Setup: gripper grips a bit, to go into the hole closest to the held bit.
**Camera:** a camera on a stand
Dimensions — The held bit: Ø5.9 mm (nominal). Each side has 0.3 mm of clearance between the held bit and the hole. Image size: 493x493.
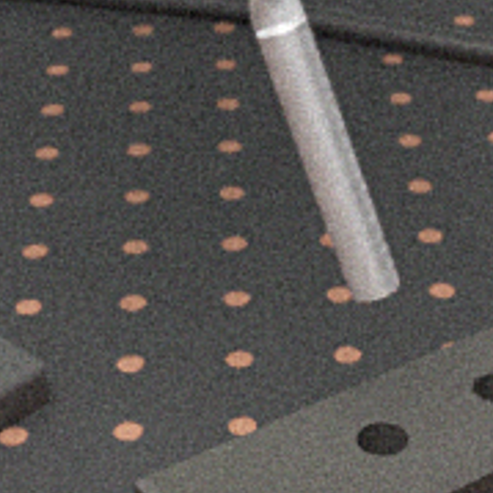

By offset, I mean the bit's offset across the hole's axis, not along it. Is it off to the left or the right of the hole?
left
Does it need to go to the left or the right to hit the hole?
right
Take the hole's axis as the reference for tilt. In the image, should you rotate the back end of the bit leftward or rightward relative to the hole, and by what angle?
Rightward, 19°
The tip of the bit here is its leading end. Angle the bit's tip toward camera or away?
away
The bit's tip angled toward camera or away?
toward
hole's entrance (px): (382, 439)
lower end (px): (377, 293)
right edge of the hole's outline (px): (409, 439)
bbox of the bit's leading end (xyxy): [358, 283, 396, 303]
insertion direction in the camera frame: [0.00, 0.85, 0.53]
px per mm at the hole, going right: 8.1
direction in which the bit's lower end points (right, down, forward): [0.32, 0.87, 0.37]
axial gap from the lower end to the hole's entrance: 21 mm
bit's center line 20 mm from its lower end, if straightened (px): (379, 144)
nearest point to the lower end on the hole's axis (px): (385, 295)
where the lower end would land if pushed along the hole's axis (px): (375, 437)
